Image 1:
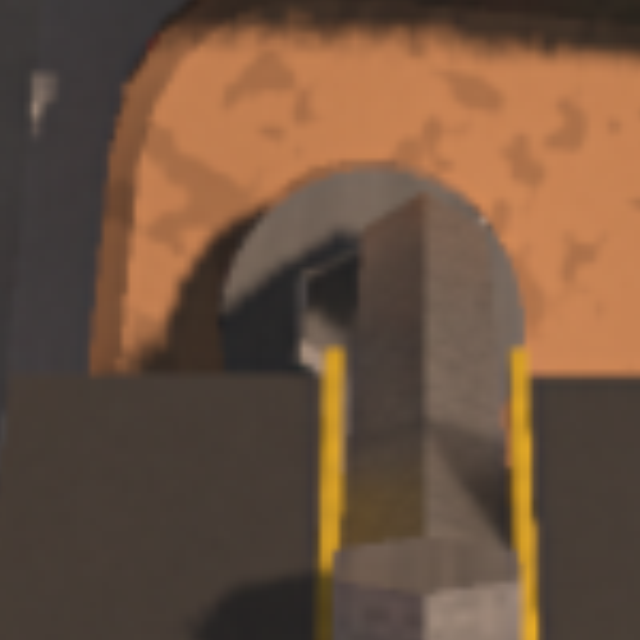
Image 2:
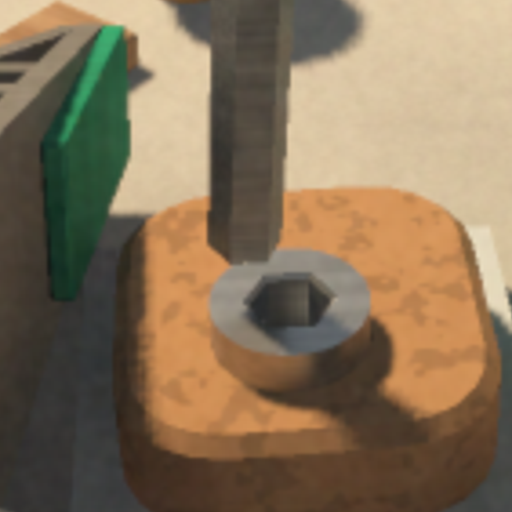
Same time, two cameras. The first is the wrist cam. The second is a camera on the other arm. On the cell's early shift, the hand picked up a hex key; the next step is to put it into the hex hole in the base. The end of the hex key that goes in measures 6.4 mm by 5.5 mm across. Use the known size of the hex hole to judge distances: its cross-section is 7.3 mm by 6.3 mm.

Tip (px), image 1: (425, 262)
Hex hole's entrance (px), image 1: (372, 326)
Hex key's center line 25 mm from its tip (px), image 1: (425, 388)
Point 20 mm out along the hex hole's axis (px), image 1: (395, 399)
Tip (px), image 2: (244, 245)
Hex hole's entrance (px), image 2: (290, 299)
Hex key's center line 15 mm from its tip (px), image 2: (249, 105)
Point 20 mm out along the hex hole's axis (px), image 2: (283, 109)
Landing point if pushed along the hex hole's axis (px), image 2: (246, 288)
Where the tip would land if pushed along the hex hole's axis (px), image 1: (418, 248)
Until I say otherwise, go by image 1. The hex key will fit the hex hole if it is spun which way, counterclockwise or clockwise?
clockwise
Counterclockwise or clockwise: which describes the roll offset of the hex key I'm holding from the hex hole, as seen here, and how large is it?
Counterclockwise, 5°.
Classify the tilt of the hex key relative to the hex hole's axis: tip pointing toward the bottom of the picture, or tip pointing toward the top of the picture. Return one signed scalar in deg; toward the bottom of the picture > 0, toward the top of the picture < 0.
-3
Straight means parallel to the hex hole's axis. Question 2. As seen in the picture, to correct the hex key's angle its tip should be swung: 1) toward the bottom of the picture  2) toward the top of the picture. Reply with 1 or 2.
1
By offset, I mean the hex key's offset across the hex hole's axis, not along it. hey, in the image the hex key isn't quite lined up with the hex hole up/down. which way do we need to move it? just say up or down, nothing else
down
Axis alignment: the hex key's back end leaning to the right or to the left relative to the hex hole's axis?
Left
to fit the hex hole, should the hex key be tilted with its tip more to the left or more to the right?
left
